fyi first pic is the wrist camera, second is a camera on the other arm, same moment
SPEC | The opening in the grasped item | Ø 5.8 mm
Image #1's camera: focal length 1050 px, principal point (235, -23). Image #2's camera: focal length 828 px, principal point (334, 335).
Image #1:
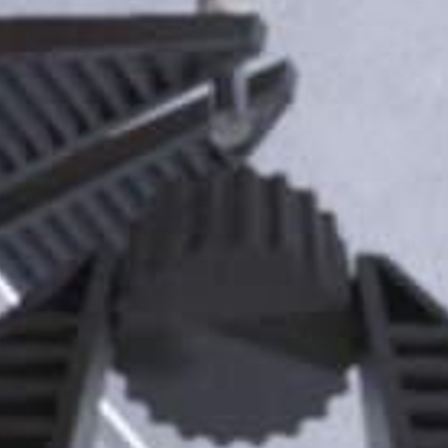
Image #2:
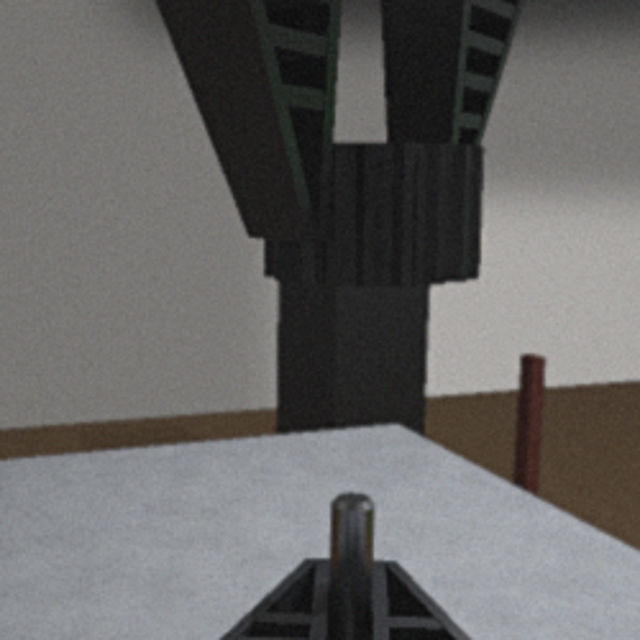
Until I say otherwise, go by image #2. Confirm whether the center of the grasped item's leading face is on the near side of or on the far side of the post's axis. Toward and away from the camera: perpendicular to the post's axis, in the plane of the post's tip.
near side
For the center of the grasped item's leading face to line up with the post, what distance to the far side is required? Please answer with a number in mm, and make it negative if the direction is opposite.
0.8
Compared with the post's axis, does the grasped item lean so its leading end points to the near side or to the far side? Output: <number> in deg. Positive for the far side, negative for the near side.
2
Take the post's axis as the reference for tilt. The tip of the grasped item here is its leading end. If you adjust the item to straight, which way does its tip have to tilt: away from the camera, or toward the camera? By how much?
Toward the camera, 2 degrees
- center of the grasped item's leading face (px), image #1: (235, 261)
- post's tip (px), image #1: (230, 131)
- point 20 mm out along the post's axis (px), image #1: (234, 213)
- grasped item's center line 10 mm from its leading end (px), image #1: (234, 320)
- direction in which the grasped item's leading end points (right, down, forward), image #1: [0.01, -0.34, 0.94]
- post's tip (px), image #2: (353, 497)
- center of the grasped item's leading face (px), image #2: (371, 274)
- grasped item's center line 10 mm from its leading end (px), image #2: (372, 186)
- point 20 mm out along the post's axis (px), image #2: (357, 334)
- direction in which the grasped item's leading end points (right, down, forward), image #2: [0.00, 0.98, 0.18]
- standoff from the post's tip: 27.2 mm
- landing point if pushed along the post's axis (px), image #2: (364, 500)
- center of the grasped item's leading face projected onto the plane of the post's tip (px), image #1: (230, 142)
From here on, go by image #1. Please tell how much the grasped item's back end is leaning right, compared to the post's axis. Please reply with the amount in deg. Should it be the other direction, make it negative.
-2
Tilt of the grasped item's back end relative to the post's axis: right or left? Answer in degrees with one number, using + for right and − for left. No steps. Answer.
-2
